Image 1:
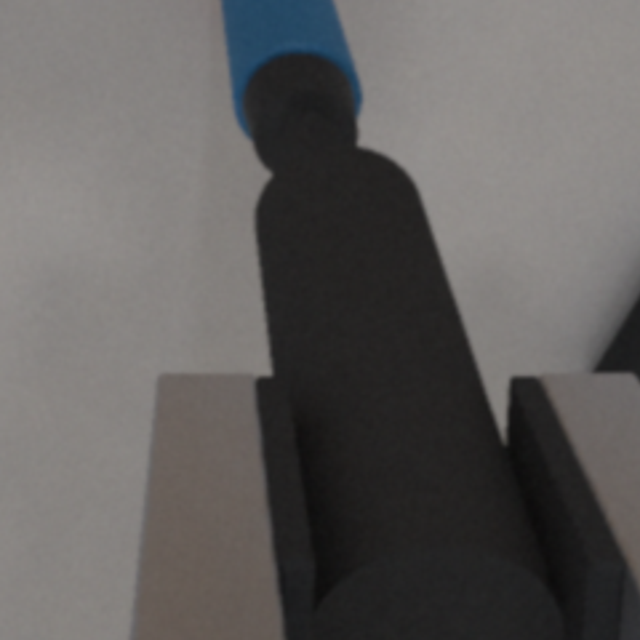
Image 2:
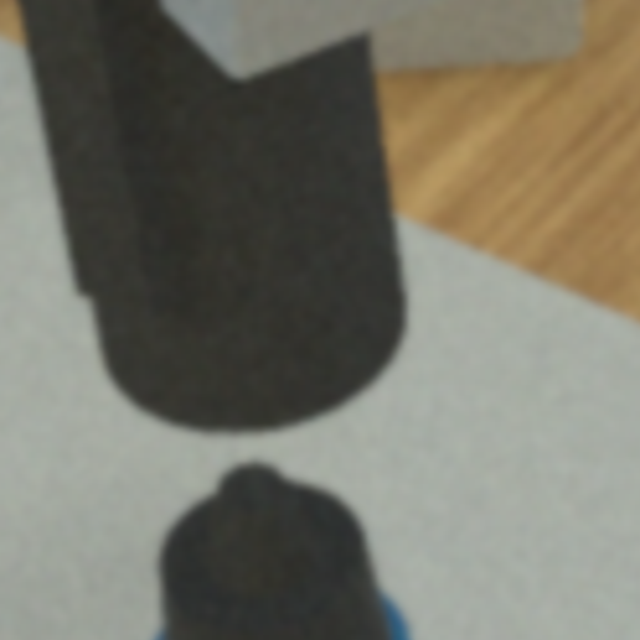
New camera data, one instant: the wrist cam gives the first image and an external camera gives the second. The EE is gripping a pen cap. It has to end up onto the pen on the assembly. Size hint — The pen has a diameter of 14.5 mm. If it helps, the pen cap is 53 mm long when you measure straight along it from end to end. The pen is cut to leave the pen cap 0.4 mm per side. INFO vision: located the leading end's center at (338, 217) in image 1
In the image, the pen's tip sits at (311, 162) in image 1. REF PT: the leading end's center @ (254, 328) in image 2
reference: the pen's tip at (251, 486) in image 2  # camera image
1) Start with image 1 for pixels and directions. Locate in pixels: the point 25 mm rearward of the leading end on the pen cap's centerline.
(373, 373)
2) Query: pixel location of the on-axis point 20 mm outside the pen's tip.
(332, 262)
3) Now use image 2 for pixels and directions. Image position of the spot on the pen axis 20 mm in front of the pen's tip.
(211, 243)
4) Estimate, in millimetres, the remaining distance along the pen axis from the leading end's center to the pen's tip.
13.5 mm
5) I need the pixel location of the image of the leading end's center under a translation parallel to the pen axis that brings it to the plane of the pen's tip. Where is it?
(280, 490)
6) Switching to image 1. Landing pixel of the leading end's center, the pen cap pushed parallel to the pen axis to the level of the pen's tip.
(323, 153)
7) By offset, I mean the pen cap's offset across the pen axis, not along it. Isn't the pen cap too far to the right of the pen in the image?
Yes
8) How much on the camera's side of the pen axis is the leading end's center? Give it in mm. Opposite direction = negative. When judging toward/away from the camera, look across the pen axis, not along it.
0.9
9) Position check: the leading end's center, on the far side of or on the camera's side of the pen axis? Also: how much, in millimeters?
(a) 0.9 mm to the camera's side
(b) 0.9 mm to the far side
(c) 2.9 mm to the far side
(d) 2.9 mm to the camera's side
a
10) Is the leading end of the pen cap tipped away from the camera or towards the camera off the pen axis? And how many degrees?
0°
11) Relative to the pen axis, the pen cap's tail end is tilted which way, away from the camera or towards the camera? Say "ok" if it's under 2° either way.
ok
